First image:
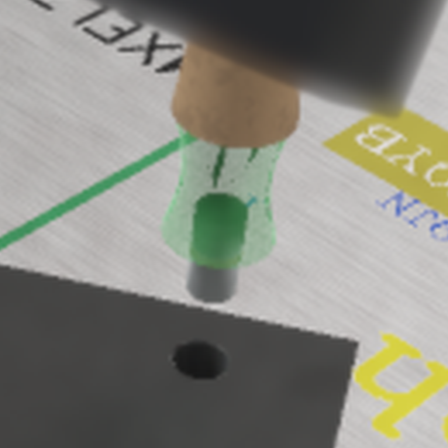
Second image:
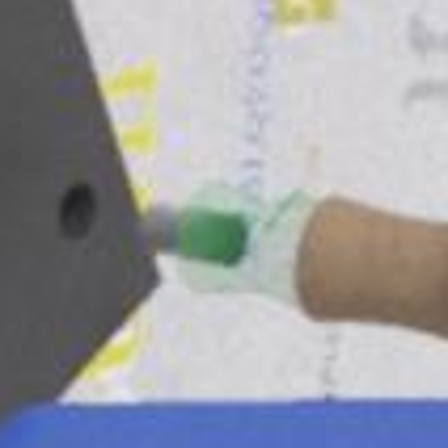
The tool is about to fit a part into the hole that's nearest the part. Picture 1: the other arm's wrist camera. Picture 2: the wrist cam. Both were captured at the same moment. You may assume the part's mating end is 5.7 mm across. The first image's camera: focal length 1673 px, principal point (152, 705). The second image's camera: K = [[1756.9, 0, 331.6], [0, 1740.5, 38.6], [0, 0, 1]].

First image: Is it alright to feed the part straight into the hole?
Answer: Yes. It's lined up and straight, so guide it straight in.
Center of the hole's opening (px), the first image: (201, 359)
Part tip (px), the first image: (210, 288)
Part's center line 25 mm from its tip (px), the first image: (238, 84)
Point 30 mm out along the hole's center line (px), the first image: (232, 130)
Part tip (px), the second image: (152, 226)
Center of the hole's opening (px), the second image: (78, 212)
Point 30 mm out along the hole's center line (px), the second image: (310, 254)
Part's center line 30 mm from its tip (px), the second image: (398, 270)
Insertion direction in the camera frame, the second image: [-0.86, -0.09, 0.51]
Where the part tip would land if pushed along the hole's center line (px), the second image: (78, 212)
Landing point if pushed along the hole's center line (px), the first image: (201, 359)
